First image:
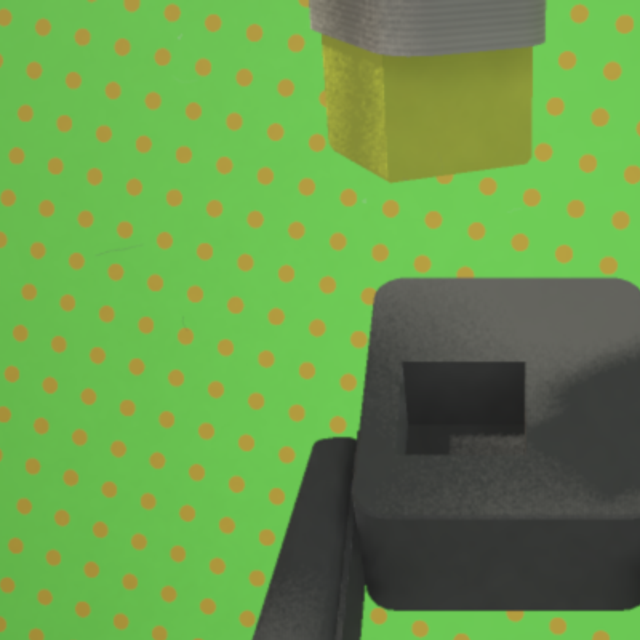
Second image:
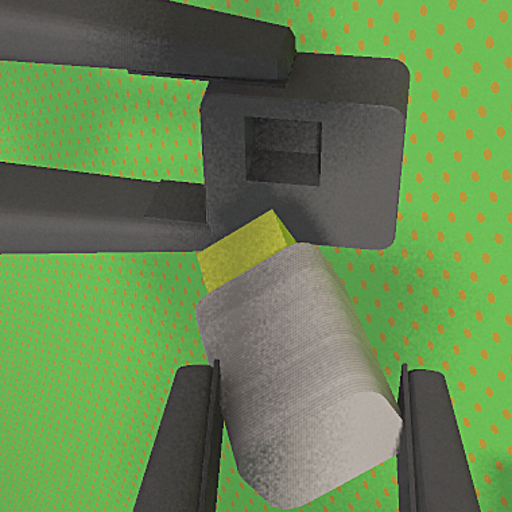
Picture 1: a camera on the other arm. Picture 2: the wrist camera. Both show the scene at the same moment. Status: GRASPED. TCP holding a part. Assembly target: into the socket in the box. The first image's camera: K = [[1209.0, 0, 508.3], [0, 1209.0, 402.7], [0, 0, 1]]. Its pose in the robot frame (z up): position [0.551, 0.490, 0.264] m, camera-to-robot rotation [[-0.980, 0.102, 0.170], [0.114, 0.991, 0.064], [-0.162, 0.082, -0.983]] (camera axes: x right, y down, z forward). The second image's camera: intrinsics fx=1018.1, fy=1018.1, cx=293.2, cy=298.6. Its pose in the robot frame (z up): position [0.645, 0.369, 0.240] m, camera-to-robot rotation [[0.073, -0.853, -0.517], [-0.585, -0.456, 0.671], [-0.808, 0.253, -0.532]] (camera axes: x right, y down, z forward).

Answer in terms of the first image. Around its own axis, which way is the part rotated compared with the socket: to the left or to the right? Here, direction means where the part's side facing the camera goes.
right
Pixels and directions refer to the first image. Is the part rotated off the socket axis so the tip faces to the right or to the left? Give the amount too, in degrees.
1° left
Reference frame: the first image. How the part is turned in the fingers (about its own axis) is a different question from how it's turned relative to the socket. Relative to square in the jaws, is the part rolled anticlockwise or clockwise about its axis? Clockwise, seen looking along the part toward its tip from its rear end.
anticlockwise
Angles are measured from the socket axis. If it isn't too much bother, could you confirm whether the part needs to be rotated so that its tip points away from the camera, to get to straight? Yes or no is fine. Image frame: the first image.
Yes
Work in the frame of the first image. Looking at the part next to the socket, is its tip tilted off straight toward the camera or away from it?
Its tip is tilted off toward the camera.
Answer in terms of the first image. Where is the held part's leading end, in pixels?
(428, 157)
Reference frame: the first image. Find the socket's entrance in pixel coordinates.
(462, 406)
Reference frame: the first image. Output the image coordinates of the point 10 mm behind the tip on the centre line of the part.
(424, 33)
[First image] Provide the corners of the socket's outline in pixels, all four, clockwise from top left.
(402, 361), (525, 361), (526, 455), (394, 455)
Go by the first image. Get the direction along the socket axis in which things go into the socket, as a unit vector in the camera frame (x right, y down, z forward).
[0.00, 0.68, 0.73]
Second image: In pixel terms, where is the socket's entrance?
(282, 152)
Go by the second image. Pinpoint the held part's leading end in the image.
(255, 257)
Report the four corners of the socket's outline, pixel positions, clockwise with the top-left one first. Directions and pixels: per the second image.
(244, 116), (321, 122), (319, 186), (245, 180)
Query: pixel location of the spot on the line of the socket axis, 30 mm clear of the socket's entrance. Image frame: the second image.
(255, 264)
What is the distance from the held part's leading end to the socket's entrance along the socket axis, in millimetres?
30.6
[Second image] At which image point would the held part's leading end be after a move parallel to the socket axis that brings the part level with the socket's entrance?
(283, 142)
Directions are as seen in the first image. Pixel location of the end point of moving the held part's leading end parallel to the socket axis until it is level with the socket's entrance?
(442, 405)
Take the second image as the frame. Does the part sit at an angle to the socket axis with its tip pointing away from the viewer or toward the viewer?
away
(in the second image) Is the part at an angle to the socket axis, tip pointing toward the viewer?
no
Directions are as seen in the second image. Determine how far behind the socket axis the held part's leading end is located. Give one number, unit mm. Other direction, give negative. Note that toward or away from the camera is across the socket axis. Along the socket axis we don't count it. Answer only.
-2.0
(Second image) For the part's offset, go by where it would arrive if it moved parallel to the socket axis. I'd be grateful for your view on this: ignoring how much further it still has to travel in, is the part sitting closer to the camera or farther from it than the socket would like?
closer
